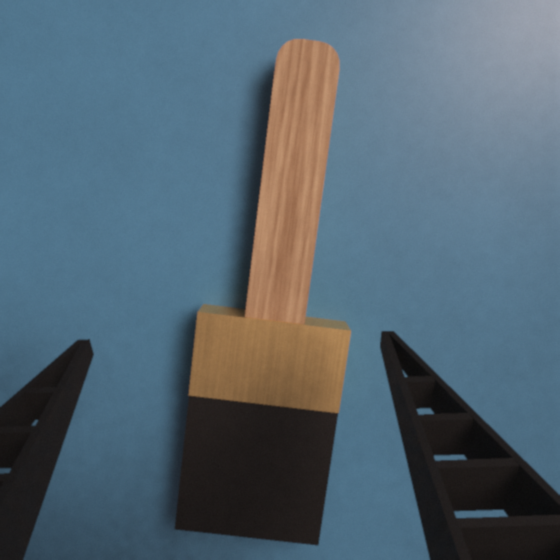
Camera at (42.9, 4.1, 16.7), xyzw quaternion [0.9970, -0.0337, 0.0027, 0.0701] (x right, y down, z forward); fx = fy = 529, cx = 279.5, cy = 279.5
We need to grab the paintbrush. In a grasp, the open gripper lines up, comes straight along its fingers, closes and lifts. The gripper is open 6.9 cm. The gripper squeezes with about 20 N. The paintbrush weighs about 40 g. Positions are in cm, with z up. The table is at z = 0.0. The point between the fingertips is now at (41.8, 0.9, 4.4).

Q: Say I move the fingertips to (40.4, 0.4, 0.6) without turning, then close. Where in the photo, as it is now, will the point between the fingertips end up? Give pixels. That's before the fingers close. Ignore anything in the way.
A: (201, 332)

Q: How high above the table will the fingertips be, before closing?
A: 0.6 cm

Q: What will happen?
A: A finger hits the paintbrush on the way in.
